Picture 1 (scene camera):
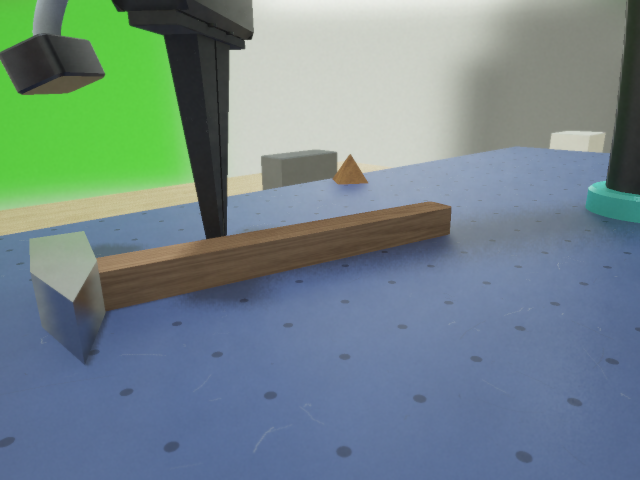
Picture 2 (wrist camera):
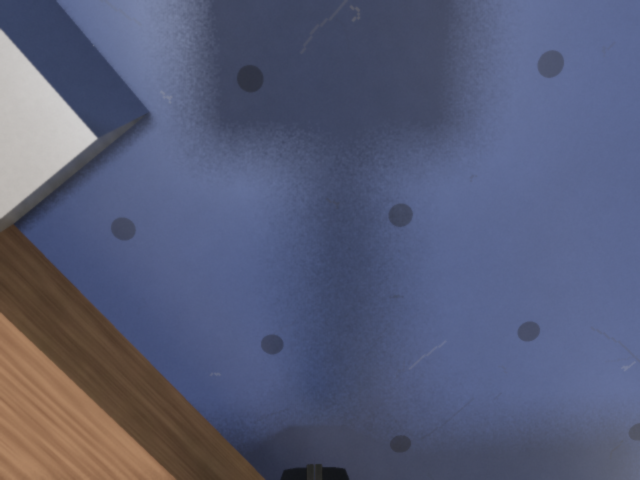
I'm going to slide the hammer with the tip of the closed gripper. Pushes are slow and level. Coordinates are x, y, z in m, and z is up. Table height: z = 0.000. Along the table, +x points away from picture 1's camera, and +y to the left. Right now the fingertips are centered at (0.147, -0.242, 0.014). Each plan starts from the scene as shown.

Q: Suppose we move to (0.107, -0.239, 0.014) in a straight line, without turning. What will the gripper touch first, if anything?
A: The hammer

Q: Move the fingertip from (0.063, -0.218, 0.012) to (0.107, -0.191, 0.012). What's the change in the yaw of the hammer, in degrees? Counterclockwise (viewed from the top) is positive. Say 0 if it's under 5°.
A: 17

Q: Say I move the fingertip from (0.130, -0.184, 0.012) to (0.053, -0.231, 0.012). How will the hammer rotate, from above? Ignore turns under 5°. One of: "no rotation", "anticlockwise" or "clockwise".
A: clockwise

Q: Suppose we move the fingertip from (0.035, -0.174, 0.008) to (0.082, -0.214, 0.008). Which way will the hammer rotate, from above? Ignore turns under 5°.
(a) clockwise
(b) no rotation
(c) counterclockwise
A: c

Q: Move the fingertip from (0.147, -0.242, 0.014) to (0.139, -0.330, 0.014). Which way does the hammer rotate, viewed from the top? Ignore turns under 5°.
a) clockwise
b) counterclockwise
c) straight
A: a

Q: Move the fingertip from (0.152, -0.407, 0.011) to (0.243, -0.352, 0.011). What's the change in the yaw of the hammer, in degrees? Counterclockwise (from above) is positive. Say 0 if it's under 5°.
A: 18

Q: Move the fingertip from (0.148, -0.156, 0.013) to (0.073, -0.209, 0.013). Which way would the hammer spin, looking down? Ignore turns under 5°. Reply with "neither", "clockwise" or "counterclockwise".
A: neither

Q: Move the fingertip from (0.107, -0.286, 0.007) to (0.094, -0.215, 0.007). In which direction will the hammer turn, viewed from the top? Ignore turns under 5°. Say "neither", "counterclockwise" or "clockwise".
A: counterclockwise

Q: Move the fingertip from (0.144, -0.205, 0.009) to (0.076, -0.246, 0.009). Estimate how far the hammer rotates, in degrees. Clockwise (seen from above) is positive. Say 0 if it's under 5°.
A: 46

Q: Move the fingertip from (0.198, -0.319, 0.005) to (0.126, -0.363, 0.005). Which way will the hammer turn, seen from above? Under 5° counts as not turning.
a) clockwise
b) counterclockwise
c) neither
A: a

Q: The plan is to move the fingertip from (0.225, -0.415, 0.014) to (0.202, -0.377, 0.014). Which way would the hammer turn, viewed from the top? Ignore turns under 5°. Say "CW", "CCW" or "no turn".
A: no turn
